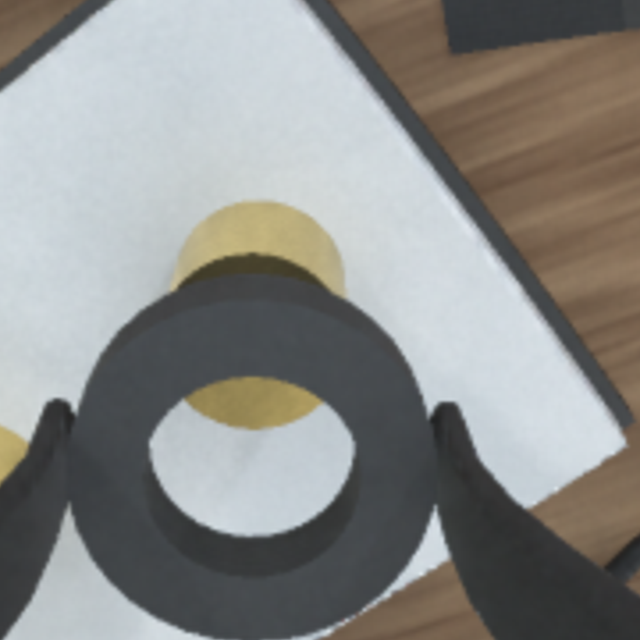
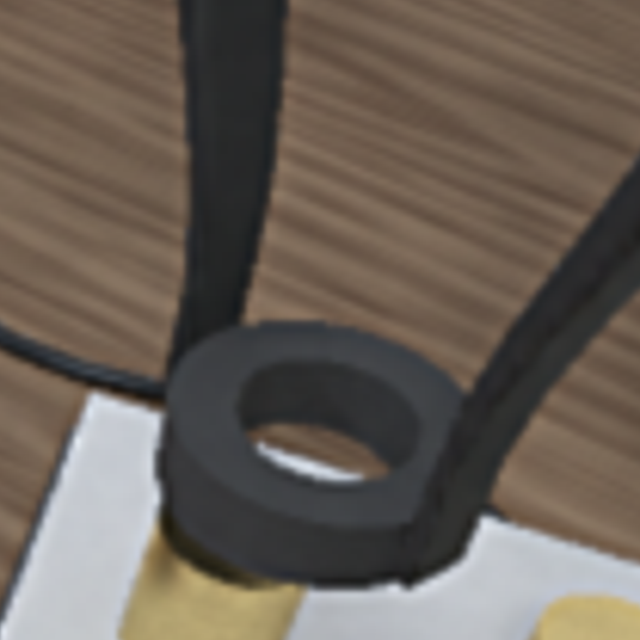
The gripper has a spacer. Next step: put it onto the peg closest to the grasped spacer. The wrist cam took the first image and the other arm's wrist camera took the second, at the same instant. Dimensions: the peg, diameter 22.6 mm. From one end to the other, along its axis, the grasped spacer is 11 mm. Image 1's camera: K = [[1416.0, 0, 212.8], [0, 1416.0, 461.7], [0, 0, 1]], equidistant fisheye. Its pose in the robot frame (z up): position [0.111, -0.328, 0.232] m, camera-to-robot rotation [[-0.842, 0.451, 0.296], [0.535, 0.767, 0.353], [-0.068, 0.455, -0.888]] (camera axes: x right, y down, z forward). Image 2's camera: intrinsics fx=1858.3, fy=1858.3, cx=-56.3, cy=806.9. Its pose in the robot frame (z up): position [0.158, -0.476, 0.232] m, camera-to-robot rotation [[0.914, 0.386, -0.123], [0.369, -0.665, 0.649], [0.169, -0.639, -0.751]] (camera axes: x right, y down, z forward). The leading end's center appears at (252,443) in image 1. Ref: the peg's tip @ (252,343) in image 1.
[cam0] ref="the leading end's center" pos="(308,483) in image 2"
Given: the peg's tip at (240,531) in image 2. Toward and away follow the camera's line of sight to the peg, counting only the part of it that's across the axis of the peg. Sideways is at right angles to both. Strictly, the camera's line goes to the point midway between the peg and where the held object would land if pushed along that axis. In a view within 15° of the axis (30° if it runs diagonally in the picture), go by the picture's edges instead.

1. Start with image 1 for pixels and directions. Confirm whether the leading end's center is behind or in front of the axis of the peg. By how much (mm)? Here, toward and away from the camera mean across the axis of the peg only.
11.0 mm behind
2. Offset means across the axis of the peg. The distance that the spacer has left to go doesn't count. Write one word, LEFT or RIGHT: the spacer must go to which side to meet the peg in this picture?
LEFT
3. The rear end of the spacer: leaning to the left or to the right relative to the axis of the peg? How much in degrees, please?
1.9° right
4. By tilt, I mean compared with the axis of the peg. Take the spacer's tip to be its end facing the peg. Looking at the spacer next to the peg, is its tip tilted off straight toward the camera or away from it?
Its tip is tilted off away from the camera.
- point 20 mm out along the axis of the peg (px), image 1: (244,415)
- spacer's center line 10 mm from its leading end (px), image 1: (251,476)
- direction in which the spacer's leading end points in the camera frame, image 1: [0.03, -0.39, 0.92]
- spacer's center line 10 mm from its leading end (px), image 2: (326,423)
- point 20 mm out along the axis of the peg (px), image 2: (286,410)
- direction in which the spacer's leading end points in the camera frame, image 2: [-0.08, 0.64, 0.77]
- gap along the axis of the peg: 4.2 mm
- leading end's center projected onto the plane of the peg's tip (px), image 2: (298,507)
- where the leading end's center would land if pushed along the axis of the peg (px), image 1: (253,428)
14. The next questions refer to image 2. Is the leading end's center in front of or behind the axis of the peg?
behind
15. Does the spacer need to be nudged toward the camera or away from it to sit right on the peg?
Toward it
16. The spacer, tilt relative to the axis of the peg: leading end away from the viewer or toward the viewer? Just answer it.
away
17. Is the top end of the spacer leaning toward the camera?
Yes
